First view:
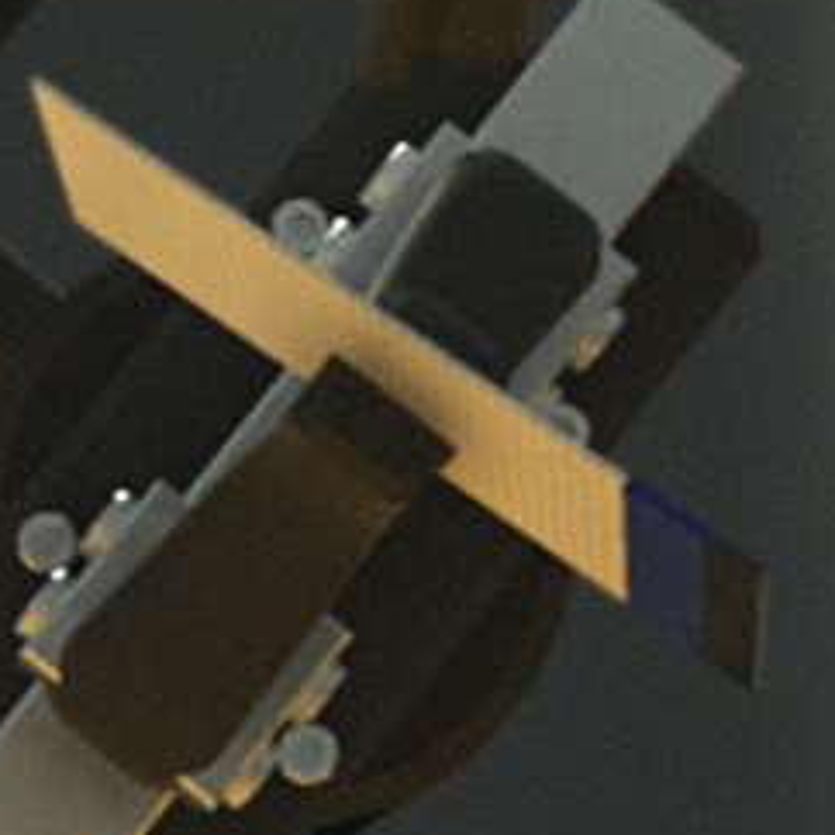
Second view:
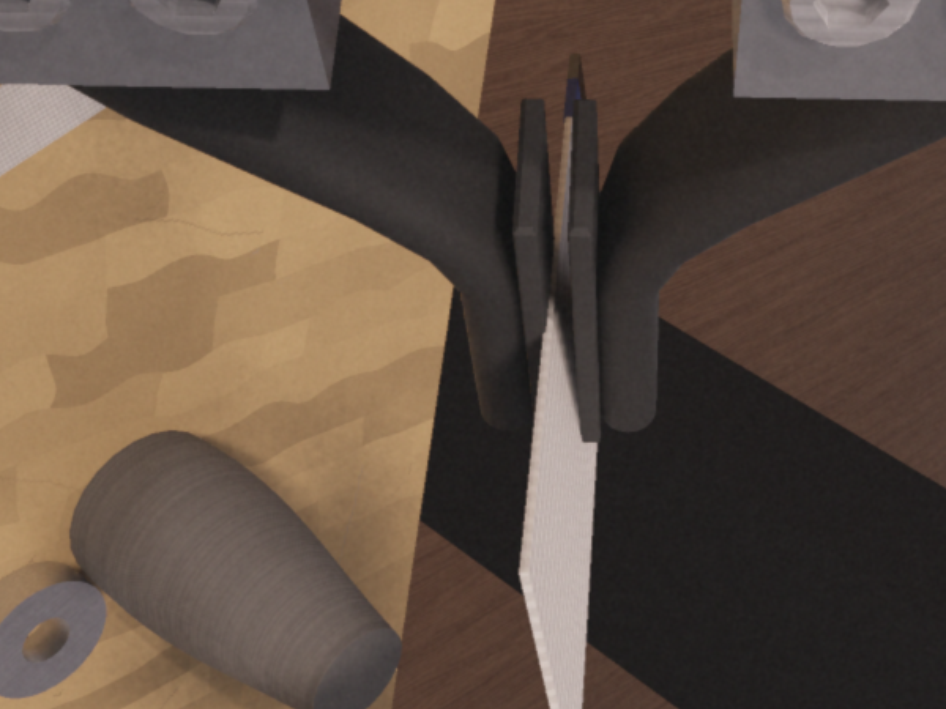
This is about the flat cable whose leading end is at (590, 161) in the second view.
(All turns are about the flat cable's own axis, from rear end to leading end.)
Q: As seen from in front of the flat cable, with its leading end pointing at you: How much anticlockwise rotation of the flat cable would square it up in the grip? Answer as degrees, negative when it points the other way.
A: 6.4
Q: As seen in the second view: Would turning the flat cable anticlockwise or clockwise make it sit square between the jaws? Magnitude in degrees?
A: clockwise, 6.4°
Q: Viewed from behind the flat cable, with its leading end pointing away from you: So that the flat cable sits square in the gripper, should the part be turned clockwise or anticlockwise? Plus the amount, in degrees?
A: clockwise, 6.4°
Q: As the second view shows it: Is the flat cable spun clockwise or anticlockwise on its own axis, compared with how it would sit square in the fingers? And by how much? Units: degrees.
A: anticlockwise, 6.4°
